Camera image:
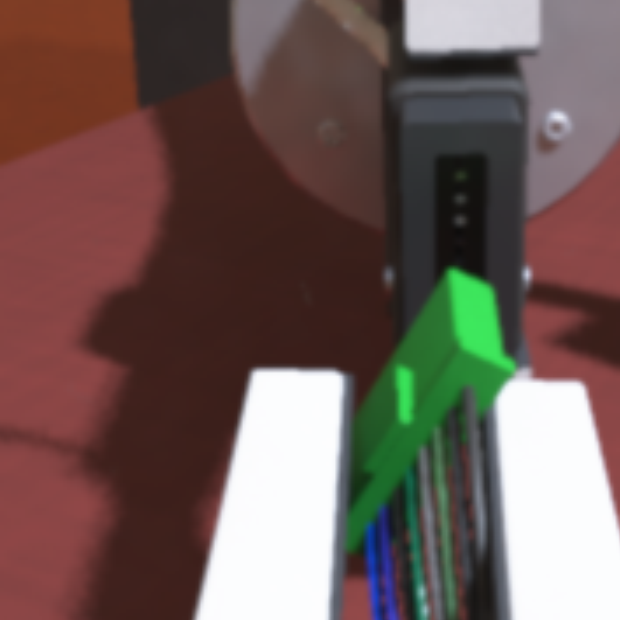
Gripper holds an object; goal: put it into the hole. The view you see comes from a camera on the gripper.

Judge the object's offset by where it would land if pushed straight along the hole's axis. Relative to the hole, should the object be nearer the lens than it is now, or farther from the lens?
Nearer

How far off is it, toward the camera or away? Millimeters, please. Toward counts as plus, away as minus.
-5.3 mm

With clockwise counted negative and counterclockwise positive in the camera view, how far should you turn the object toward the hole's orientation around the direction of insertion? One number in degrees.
+30°

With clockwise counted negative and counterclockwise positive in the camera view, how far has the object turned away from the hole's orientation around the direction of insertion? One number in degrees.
-30°

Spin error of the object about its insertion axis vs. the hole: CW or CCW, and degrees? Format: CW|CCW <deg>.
CW 30

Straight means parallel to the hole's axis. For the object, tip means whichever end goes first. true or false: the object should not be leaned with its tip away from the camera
false

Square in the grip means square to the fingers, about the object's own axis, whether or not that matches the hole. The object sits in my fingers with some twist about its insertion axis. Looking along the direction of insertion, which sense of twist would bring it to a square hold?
Counterclockwise

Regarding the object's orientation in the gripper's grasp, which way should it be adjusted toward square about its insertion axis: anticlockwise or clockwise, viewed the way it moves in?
Anticlockwise

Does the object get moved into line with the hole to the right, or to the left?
right

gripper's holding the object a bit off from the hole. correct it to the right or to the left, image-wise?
to the right
